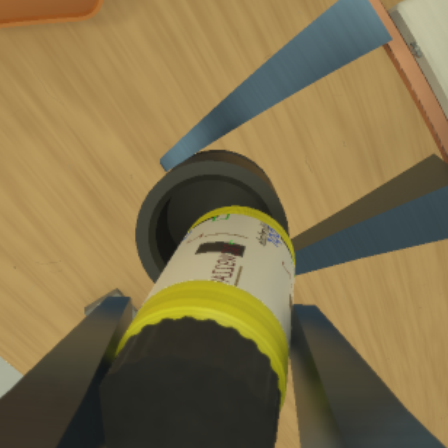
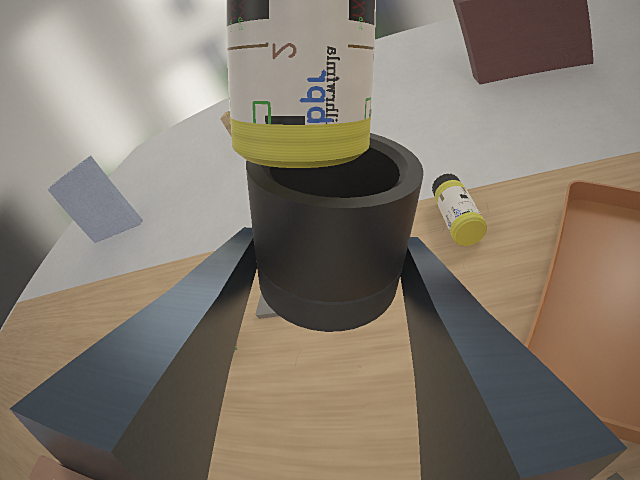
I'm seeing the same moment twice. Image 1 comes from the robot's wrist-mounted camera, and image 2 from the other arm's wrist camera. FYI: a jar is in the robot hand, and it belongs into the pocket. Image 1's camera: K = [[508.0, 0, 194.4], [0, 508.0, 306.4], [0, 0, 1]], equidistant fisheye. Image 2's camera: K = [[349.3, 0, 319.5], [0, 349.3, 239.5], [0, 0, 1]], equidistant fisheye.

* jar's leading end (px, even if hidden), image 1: (238, 258)
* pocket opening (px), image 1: (211, 238)
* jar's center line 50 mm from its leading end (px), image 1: (208, 351)
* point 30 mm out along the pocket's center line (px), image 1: (205, 269)
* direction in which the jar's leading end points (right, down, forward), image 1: [0.20, -0.47, 0.86]
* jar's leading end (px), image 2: (300, 149)
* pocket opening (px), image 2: (335, 158)
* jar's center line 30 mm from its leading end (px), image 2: (301, 26)
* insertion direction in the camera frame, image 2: [-0.03, 0.78, 0.63]
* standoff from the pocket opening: 3.9 mm
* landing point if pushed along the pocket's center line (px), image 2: (300, 164)
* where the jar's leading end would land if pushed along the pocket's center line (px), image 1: (238, 254)
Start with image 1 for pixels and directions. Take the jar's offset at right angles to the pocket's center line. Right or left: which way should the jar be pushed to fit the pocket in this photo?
It should be pushed to the left.
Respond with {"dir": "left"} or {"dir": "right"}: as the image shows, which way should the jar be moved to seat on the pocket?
{"dir": "left"}
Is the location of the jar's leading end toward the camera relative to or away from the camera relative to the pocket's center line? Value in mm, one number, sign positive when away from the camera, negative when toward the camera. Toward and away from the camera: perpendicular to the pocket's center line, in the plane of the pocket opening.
4.3
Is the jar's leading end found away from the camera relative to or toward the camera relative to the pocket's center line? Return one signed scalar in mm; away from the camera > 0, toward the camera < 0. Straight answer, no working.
4.3
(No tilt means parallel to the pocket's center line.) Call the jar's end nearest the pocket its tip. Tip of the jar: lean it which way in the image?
Left
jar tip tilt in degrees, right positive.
6
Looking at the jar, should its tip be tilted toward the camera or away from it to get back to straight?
away
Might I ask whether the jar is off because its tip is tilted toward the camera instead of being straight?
Yes
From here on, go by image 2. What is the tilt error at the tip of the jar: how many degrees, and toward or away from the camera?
9° toward the camera
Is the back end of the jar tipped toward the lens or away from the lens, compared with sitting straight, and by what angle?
Away from the lens, 9°
